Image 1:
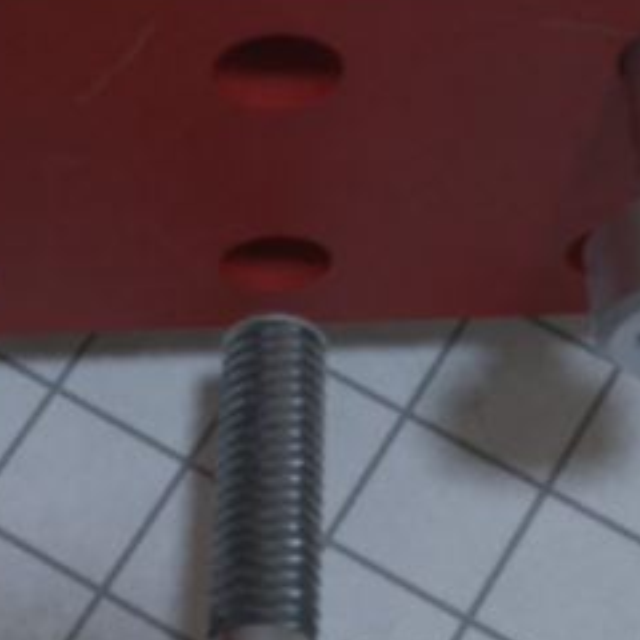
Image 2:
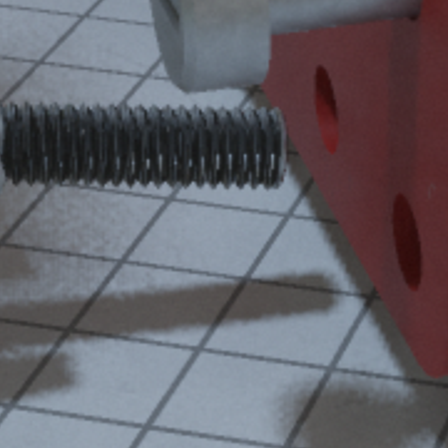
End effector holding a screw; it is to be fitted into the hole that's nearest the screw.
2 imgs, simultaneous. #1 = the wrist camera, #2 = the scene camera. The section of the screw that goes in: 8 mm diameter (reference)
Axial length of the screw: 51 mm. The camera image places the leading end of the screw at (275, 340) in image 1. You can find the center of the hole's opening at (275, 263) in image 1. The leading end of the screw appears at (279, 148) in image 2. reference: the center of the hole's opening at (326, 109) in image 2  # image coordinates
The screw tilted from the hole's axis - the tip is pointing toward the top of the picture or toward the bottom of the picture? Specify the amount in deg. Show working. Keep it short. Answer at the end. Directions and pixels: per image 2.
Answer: Tip at (279, 148)
20 mm back along its center line: (63, 144)
If it were straight, that would be at (65, 180)
The difference has a component of 35.9 px toward the top of the picture
At about 10.89 px/mm, that's 35.9 / 10.89 = 3.3 mm
Its tail end leans asin(3.3 / 20) = 9° that way, so its tip points toward the bottom of the picture
Answer: Down, 9°

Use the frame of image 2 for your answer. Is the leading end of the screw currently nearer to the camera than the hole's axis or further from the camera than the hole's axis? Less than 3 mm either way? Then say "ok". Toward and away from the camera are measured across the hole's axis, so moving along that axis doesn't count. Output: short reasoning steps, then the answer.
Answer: Image 2: tip at (279, 148), hole at (326, 109)
Image 1: tip at (275, 340), hole at (275, 263)
Let g be the gap along the axis, d the offset away from image 2's camera, and s the offset downward in image 2
s ≈ 3.0 mm
In image 2 it looks 4.9 mm out along the axis: 0.97 g + 0.23 d = 4.9
In image 1 it looks -0.3 mm across the axis (right is positive): -0.89 d + 0.46 s = -0.3
Solving: g = 4.6 mm, d = 1.9 mm
Answer: ok
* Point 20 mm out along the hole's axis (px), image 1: (287, 514)
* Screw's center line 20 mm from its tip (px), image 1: (265, 576)
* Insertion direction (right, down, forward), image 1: [-0.03, -0.92, 0.40]
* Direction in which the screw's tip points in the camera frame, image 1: [0.05, -0.85, 0.53]
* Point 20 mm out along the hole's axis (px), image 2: (113, 140)
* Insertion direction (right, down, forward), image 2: [0.92, -0.13, 0.37]
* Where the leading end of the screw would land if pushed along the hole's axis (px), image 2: (326, 141)
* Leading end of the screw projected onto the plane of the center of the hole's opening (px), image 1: (272, 285)

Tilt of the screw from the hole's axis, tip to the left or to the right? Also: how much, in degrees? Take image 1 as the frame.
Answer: Right, 4°

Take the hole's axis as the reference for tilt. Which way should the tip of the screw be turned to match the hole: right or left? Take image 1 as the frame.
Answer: Left
